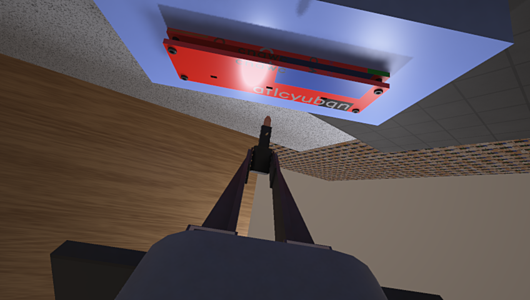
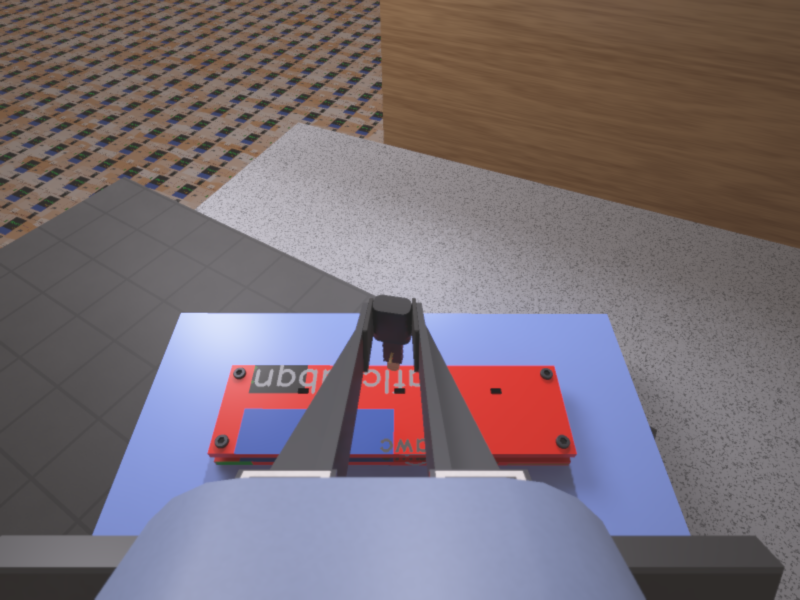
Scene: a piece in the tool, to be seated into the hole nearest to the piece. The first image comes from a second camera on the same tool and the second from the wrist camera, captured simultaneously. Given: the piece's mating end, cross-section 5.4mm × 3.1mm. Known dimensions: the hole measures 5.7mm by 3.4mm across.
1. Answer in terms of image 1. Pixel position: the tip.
(268, 116)
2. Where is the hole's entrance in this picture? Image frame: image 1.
(269, 87)
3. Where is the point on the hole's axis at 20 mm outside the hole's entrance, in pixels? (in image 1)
(265, 108)
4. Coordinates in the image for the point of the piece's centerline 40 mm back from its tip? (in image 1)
(260, 163)
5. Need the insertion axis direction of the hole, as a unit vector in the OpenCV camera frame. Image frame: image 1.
[0.16, -0.95, 0.25]
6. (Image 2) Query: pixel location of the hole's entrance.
(399, 391)
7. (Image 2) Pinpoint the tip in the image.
(393, 369)
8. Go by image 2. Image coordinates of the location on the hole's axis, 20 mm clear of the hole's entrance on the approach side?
(399, 369)
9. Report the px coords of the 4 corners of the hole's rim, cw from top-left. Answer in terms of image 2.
(394, 388), (405, 388), (405, 394), (394, 394)
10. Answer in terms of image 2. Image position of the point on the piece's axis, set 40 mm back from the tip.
(392, 316)
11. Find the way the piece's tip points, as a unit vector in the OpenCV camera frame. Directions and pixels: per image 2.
[0.00, 0.63, 0.78]
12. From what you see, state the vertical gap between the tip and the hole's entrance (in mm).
28.2 mm
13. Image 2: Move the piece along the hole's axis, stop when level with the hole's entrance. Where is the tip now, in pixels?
(393, 400)
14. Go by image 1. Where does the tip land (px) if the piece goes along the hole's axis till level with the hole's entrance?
(273, 85)
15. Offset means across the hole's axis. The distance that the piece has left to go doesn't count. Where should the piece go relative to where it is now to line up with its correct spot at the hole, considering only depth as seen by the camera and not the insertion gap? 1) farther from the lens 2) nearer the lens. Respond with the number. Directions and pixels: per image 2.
1
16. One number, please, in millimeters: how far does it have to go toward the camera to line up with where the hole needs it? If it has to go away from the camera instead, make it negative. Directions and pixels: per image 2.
-5.1 mm
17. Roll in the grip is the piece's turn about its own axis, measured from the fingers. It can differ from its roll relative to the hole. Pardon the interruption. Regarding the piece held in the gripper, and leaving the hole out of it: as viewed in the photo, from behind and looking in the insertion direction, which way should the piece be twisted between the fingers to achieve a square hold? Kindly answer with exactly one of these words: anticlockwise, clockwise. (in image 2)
anticlockwise
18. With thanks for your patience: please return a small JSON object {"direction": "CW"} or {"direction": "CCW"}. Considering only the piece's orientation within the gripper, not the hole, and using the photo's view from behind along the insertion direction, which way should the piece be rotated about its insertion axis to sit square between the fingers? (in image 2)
{"direction": "CCW"}
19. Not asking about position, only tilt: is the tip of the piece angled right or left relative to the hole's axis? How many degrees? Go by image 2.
Right, 0.2°
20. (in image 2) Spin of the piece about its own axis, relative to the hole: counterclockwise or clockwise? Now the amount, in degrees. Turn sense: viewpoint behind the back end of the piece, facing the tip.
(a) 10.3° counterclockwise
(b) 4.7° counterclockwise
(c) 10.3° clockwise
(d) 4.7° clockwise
c
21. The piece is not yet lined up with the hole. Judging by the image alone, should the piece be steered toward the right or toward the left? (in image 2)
Toward the right
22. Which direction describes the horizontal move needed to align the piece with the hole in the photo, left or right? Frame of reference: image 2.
Right
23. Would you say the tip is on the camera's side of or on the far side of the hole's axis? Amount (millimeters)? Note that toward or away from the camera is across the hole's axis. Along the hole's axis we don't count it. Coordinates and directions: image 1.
Camera's side, 5.0 mm
